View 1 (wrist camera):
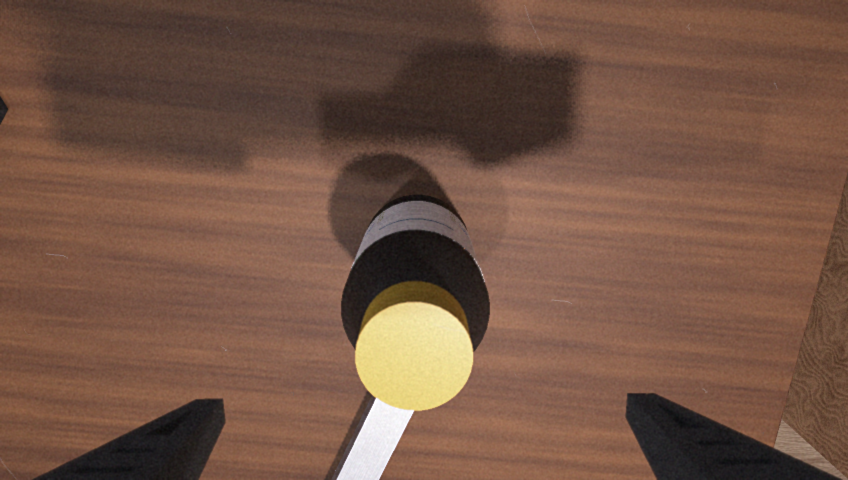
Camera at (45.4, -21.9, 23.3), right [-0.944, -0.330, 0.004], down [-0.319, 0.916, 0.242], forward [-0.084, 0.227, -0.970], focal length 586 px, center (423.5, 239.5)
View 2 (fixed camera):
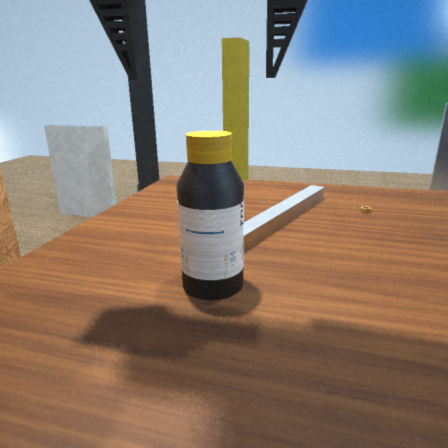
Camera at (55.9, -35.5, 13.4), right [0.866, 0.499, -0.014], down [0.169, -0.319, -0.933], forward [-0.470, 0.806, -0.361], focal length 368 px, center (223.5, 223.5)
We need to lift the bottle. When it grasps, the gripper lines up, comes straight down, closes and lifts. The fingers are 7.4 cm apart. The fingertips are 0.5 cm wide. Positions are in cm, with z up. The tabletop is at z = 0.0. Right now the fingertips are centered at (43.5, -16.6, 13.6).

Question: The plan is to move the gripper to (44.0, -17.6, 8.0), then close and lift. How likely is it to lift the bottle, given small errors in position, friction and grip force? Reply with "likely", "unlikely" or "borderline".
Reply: unlikely
